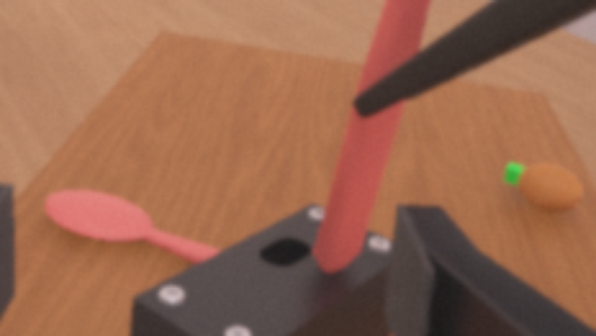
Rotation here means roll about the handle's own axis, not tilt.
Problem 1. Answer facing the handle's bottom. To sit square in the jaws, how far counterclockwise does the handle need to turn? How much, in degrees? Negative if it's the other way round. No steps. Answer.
-11
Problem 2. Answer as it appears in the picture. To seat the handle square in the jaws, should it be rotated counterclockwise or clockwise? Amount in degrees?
Counterclockwise, 11 degrees
